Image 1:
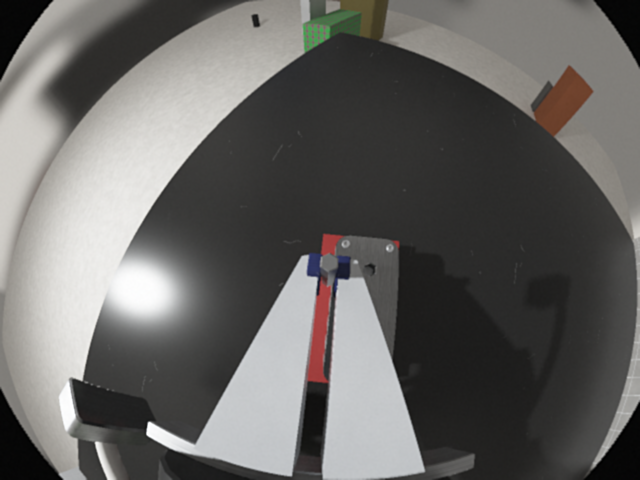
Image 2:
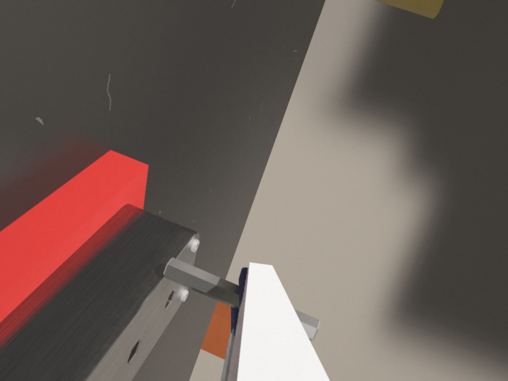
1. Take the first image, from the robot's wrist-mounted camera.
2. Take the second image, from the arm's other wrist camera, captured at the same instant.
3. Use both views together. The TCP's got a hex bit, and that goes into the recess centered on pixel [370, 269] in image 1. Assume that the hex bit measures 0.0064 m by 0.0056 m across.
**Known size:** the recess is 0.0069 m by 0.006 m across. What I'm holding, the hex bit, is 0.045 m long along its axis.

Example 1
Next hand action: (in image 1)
Shift the hex bit 22.5 mm to the right and 5.8 mm toward the top of the picture. Then push it straight in.
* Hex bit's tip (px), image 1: (327, 280)
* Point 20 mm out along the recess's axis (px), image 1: (378, 261)
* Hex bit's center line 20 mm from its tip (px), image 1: (328, 274)
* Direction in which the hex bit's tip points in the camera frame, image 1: [0.01, 0.33, 0.94]
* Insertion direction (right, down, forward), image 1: [0.01, 0.33, 0.94]
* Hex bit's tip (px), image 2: (167, 267)
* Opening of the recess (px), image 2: (170, 298)
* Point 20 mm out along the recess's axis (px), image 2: (226, 323)
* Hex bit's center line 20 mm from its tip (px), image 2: (231, 294)
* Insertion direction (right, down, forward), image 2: [-0.92, -0.36, 0.14]
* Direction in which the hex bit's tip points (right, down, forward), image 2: [-0.92, -0.36, 0.14]
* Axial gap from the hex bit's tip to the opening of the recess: 0.1 mm
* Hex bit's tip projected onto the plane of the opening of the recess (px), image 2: (167, 267)
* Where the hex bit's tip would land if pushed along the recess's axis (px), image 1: (327, 280)
